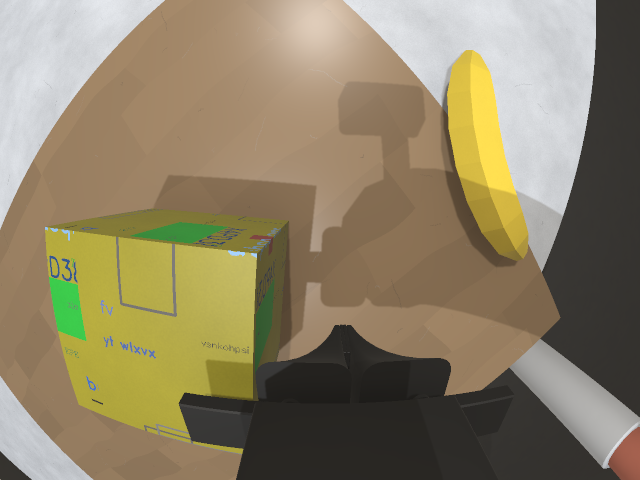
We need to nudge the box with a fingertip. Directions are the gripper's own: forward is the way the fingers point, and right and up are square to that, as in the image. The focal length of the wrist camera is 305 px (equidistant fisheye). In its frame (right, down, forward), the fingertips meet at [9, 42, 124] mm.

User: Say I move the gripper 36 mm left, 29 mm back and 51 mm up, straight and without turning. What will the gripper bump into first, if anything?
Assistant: The box
